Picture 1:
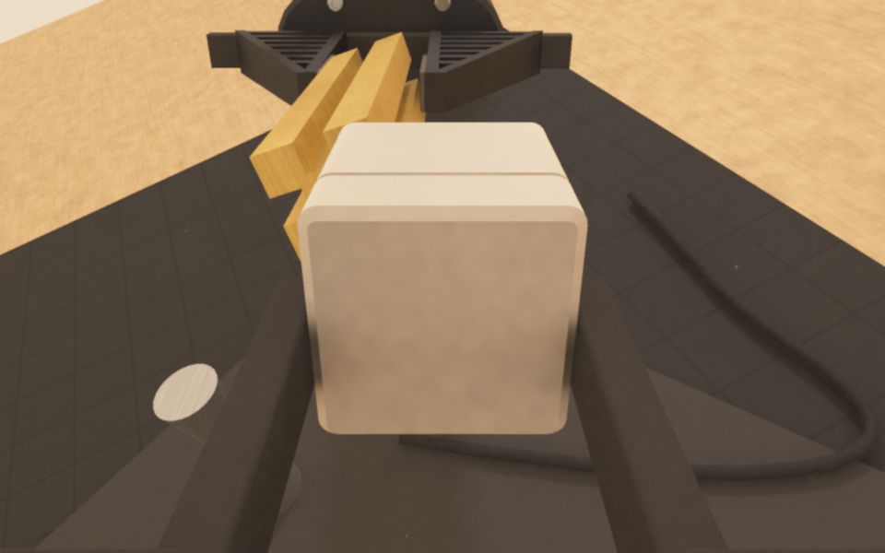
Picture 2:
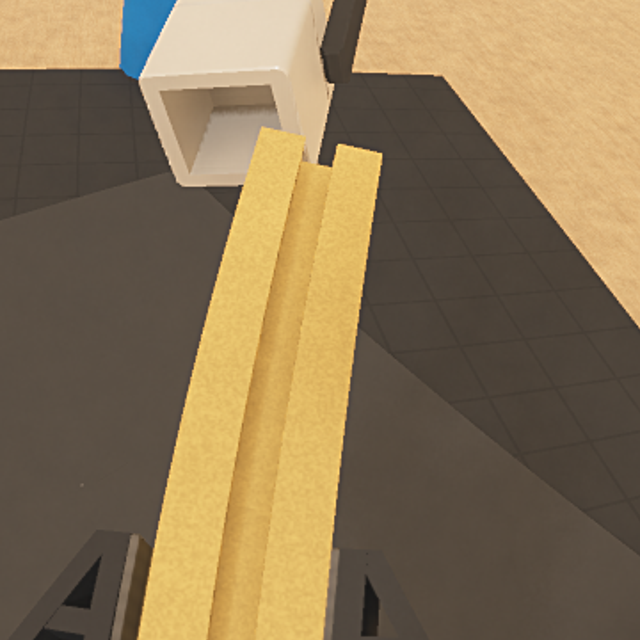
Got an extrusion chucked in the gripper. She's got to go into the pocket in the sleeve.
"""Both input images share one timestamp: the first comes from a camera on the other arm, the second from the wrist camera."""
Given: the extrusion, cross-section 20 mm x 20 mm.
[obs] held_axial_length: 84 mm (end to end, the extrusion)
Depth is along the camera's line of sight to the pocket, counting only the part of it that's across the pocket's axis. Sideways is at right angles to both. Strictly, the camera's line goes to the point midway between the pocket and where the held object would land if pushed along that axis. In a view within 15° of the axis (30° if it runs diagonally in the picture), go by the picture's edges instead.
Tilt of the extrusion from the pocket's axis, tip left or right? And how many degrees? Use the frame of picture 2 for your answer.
right, 1°
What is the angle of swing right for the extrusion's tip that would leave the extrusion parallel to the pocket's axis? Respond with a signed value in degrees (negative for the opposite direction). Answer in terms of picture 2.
-1
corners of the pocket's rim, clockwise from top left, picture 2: (158, 90), (270, 84), (293, 171), (189, 175)
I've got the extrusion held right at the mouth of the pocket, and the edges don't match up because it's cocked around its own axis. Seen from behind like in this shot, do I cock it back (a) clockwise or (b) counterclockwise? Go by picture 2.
b
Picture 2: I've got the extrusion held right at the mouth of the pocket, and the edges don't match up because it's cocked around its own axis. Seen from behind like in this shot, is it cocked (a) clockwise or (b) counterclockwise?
a
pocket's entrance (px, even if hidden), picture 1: (442, 217)
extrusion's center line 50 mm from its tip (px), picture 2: (259, 451)
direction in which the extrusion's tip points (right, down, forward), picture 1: [-0.01, 0.48, -0.88]
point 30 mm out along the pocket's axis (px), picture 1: (442, 155)
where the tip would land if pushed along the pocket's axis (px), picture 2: (323, 133)
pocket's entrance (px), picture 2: (227, 132)
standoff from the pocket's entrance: 12.2 mm
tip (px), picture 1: (332, 194)
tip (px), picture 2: (313, 182)
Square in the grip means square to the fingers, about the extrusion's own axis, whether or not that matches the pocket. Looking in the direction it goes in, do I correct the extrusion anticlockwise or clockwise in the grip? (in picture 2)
anticlockwise
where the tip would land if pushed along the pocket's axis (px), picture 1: (320, 224)
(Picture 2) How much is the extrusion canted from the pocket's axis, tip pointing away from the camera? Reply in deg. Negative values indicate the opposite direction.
0
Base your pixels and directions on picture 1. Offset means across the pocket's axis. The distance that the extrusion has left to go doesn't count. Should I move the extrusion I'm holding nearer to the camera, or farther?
I should move it nearer.
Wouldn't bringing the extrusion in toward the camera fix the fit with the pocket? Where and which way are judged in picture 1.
Yes
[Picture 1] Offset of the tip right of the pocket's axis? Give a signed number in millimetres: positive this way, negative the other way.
-17.2
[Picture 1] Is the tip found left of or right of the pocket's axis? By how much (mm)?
left, 17.2 mm
